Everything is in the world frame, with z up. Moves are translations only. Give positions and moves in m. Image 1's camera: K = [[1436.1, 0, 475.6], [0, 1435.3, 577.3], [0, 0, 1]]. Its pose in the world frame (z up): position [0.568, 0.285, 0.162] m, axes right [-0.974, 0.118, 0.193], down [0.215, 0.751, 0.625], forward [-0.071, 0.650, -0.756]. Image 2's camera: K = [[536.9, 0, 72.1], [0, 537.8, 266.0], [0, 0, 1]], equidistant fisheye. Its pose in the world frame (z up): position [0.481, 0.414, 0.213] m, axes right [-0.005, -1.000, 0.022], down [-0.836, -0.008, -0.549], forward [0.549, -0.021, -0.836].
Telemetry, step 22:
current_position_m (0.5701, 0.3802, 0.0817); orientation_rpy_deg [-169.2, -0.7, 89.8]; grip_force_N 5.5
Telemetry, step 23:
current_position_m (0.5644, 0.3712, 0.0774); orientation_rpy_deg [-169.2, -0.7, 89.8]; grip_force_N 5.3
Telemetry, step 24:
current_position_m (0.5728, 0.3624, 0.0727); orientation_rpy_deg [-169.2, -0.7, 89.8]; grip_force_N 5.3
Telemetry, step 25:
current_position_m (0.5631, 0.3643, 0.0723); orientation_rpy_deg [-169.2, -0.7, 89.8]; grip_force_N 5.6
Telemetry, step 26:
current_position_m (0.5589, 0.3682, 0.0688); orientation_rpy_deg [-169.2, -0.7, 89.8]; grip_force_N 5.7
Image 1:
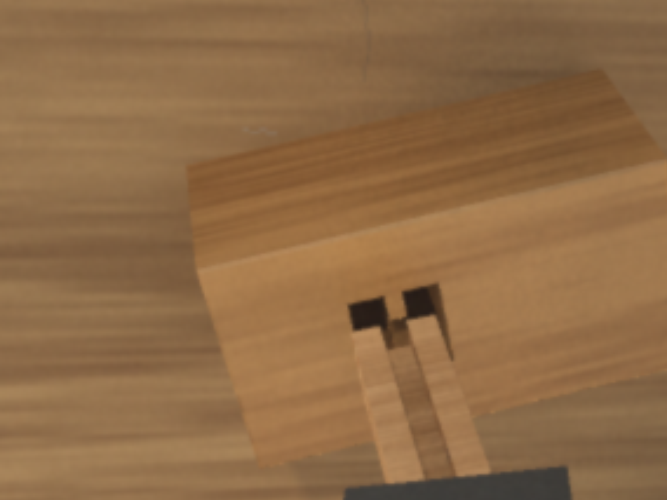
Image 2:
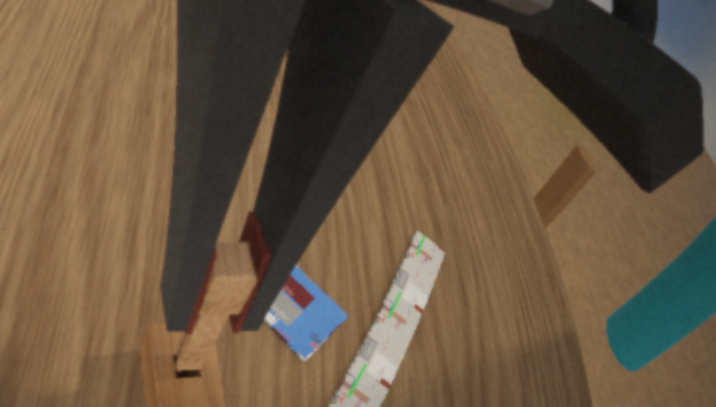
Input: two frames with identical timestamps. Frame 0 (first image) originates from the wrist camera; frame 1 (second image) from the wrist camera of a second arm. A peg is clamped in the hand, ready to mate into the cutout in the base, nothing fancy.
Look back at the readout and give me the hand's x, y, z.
(0.5589, 0.3682, 0.0688)

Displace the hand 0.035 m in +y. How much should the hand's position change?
(0.0000, 0.0350, 0.0000)

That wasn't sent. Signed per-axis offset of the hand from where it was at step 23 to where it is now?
(-0.0055, -0.0030, -0.0086)

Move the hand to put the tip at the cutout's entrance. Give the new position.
(0.5579, 0.3676, 0.0649)
